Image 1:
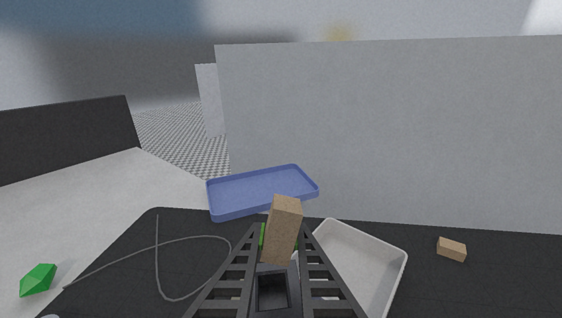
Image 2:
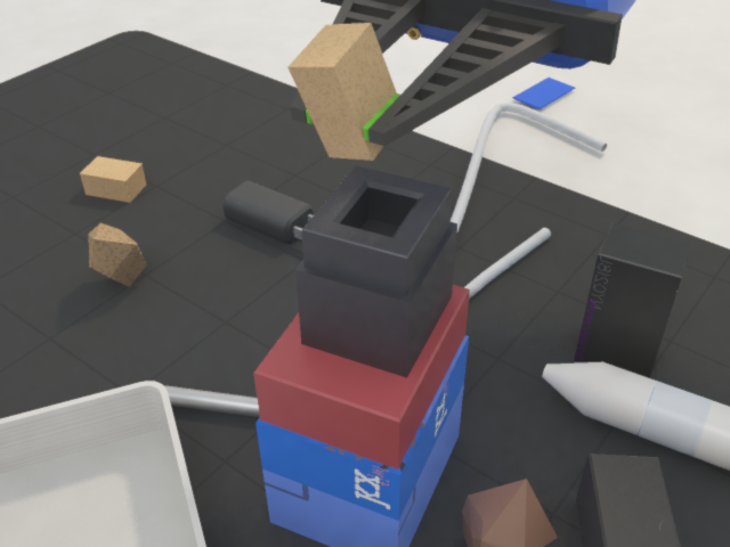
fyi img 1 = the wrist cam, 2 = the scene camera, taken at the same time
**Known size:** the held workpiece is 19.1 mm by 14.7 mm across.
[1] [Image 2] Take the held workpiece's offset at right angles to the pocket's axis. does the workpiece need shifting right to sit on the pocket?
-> yes

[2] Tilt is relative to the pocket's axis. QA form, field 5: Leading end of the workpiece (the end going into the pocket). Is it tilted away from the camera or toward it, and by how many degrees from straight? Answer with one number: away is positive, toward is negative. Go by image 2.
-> 4°

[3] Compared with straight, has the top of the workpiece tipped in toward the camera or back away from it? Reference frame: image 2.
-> It has tipped 4 degrees in toward the camera.

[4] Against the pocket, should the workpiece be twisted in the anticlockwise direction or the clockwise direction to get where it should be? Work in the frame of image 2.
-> anticlockwise

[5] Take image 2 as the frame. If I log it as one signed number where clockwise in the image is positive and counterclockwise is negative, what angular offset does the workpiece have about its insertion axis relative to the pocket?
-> 7°

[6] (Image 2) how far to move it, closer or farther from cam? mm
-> farther, 2.0 mm

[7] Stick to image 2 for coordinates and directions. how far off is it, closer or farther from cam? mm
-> closer, 2.0 mm

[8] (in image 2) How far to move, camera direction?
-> 2.0 mm away from the camera.

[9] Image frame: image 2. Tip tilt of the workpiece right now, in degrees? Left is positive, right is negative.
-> -19°
